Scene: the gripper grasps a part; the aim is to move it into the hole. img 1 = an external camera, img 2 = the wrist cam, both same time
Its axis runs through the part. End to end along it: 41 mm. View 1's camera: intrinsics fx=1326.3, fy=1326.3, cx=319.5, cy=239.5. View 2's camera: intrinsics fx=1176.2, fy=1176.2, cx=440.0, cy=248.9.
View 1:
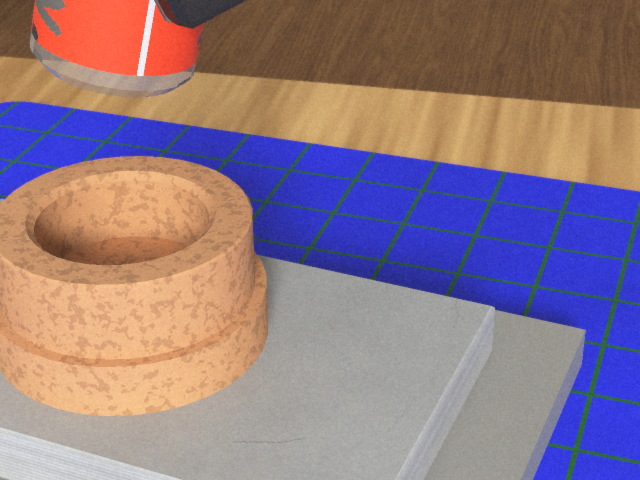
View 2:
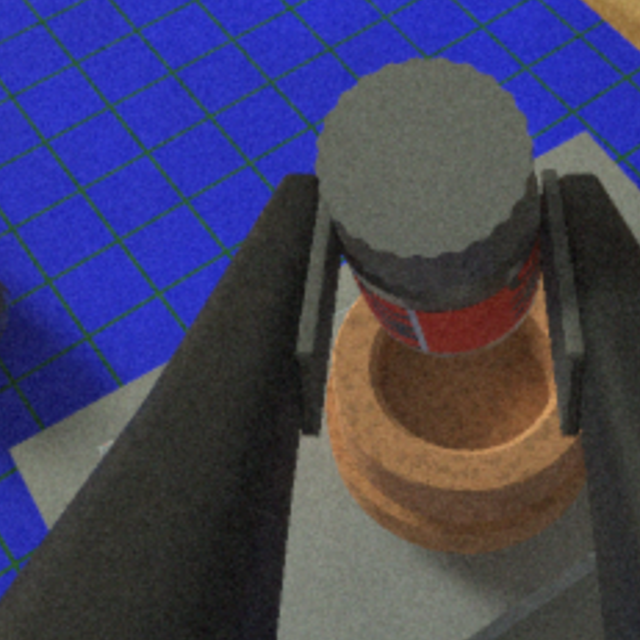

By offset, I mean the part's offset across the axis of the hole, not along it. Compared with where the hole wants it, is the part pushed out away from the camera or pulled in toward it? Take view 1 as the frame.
Pulled in

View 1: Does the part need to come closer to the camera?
No.

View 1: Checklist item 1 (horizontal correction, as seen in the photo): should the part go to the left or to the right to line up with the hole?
Left

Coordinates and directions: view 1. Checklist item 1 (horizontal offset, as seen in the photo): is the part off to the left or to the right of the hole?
Right
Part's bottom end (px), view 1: (111, 67)
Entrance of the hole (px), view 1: (121, 215)
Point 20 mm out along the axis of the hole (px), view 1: (111, 105)
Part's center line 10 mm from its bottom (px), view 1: (121, 6)
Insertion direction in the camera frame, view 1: [0.01, 0.86, 0.51]
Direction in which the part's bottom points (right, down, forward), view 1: [-0.22, 0.86, 0.46]
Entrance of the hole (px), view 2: (466, 363)
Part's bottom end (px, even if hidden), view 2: (452, 274)
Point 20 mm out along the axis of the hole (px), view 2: (468, 302)
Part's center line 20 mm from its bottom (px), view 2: (439, 224)
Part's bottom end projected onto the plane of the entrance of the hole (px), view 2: (450, 361)
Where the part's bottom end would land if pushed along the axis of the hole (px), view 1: (125, 222)

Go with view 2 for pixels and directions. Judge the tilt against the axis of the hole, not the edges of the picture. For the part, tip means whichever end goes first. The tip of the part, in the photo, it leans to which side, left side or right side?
right
